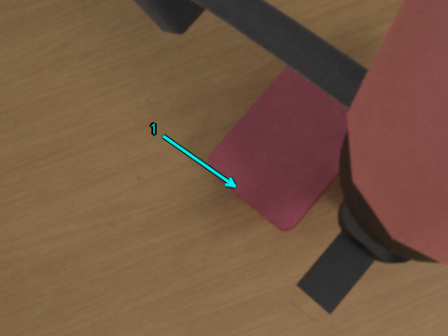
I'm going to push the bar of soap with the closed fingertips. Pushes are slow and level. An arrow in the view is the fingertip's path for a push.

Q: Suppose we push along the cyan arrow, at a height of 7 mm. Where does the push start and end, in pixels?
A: From [164, 136] to [234, 185]

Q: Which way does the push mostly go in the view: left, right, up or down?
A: right

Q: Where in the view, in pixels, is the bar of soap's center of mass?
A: [298, 139]

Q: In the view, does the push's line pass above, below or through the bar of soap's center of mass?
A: Below it

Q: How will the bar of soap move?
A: It slides, and turns counterclockwise by about 20° (seen from above).
